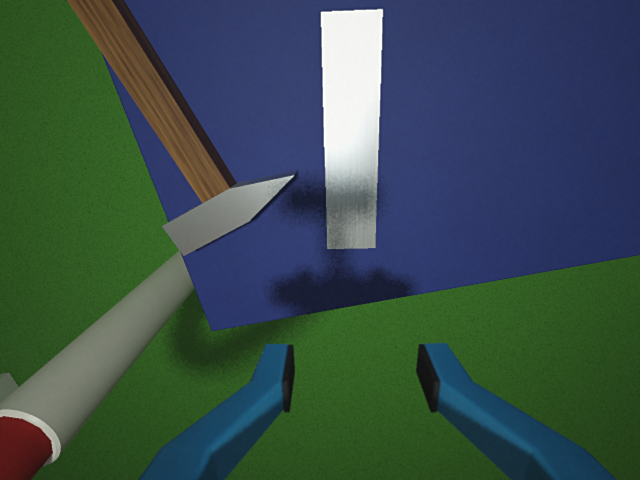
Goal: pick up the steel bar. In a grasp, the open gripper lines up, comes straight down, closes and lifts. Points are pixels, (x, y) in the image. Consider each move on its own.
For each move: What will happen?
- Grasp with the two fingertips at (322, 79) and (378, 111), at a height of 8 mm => A finger hits the steel bar on the way in.
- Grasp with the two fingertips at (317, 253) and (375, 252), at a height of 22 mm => The fingers miss it, and close on air.
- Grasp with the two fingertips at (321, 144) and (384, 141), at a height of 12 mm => It's held firmly, and lifts cleanly.
